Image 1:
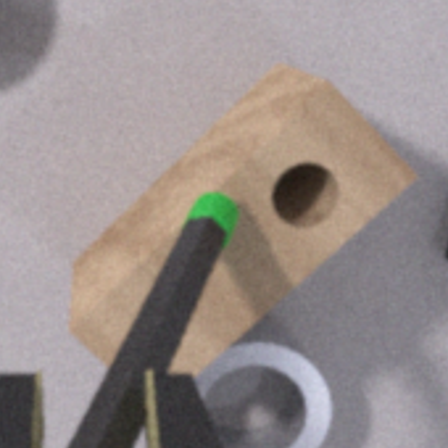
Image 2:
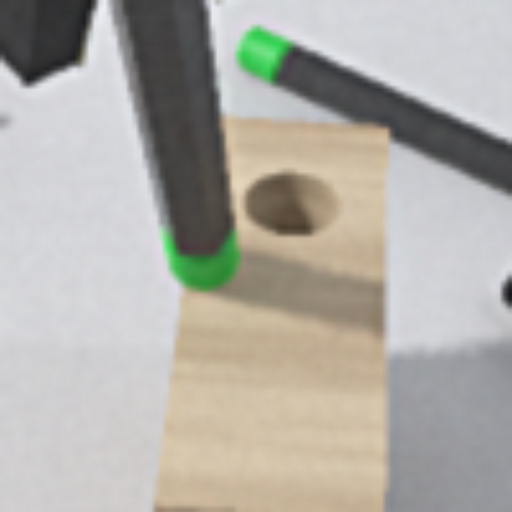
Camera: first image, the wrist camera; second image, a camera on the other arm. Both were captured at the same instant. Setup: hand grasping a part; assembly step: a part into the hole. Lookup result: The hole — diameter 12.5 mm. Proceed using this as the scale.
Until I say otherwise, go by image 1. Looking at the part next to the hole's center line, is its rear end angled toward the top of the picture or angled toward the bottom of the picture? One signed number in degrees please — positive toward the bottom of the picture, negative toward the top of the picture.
15.1

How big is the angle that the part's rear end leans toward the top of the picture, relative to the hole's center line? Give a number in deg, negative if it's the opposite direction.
-15.1

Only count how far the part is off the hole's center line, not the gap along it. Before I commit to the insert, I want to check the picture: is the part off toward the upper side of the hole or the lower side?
It's off toward the lower side in the picture.

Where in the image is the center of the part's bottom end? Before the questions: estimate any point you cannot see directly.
x=216, y=210

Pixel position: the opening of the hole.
x=305, y=195

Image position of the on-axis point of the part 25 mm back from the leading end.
x=183, y=279

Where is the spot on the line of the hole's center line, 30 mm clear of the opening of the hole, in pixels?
x=346, y=235

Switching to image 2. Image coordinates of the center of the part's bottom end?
x=204, y=260

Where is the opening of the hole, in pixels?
x=291, y=203

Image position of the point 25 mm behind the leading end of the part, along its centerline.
x=186, y=163

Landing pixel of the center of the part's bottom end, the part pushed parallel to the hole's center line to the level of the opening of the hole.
x=204, y=270

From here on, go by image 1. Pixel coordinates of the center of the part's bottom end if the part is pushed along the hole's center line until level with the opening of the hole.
x=215, y=208

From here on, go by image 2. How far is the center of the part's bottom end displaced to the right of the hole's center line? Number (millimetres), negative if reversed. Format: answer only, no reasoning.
-10.5

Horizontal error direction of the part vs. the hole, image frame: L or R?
L
